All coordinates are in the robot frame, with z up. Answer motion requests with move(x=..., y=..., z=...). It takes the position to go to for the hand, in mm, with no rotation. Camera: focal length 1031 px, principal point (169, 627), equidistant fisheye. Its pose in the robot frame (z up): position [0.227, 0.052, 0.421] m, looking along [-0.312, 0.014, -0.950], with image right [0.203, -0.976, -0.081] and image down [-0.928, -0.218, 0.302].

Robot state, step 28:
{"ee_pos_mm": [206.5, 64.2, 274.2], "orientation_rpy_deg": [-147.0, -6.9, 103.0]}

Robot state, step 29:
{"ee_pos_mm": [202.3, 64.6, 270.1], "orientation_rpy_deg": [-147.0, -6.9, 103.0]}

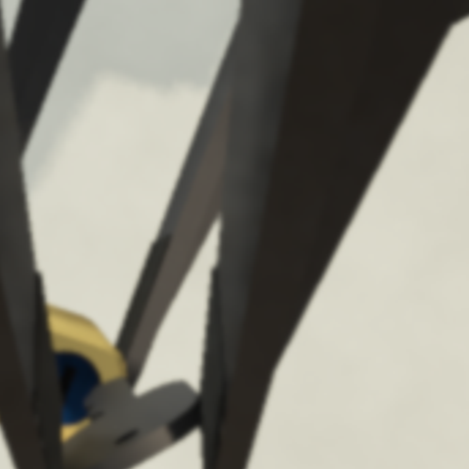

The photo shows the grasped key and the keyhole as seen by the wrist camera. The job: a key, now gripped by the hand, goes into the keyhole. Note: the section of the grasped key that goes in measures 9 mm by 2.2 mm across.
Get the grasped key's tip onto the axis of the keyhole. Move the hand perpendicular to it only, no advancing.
move(x=200.5, y=71.3, z=271.7)
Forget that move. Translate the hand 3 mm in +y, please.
move(x=202.3, y=67.6, z=270.1)
